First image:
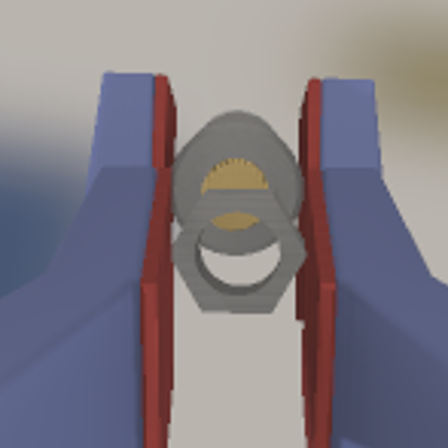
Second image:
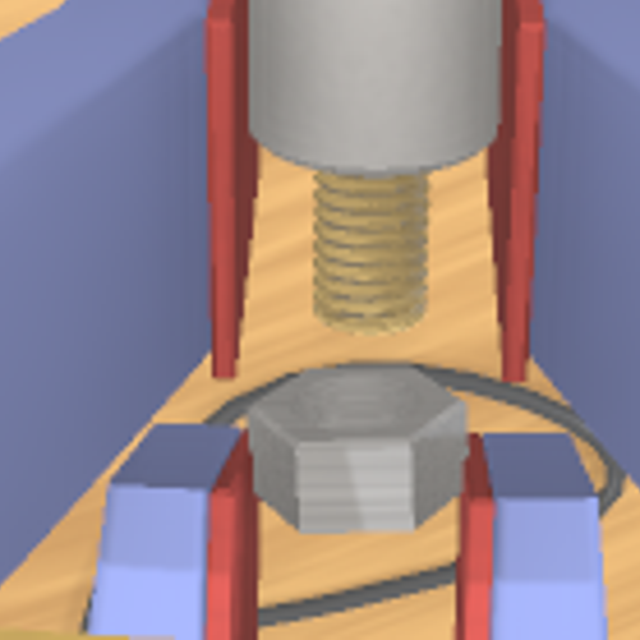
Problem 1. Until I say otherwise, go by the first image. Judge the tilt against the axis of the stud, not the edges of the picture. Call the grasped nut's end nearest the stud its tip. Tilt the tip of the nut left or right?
Left

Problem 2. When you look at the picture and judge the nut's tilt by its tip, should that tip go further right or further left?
The tip should go further left.

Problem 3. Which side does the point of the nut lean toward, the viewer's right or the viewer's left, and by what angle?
The viewer's right, 3°

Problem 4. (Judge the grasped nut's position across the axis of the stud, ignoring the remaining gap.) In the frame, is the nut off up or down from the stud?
down

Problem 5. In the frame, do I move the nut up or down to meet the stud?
up

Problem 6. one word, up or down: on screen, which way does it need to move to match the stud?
up
